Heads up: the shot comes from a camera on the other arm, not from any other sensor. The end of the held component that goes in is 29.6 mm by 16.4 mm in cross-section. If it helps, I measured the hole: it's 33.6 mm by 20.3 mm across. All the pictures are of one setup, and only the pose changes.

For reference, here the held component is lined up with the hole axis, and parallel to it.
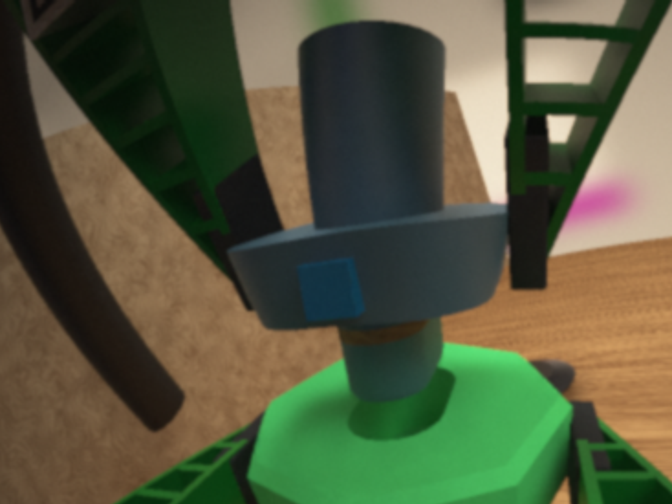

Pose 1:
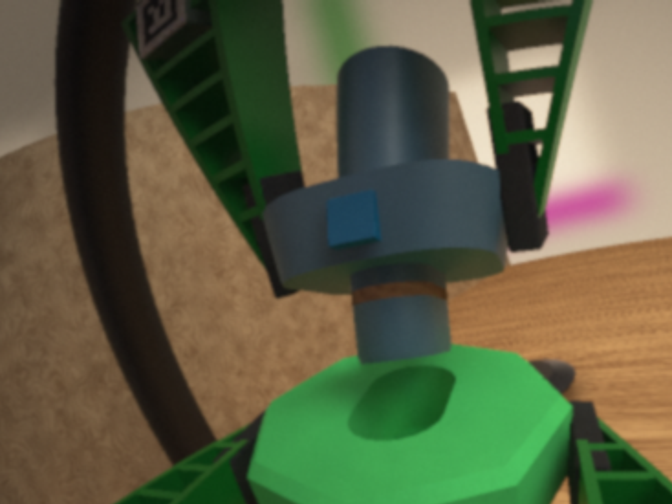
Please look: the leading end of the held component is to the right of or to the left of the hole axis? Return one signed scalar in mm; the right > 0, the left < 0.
2.2
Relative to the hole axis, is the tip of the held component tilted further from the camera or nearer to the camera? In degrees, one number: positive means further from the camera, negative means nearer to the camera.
-20.0
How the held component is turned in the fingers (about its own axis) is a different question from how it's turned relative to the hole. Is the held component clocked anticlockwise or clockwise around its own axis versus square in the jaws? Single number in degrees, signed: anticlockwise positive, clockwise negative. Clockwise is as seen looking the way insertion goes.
8.7

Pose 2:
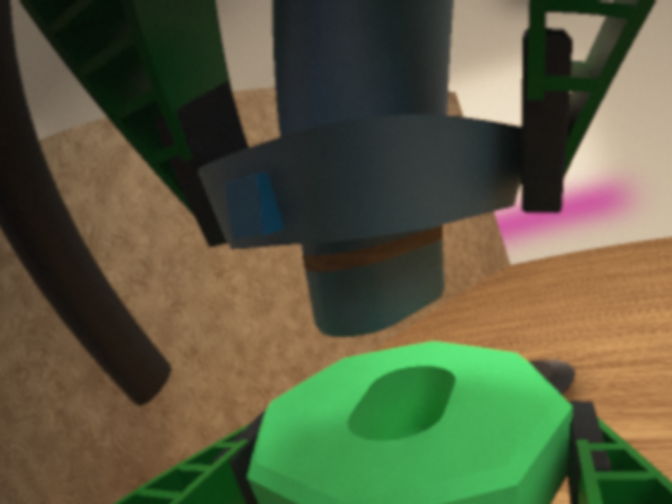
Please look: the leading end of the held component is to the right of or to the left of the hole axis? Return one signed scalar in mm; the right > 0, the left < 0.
-1.4
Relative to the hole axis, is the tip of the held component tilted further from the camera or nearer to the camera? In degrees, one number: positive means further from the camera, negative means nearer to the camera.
3.0
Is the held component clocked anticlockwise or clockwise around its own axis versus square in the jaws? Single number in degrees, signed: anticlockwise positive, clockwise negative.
-21.3
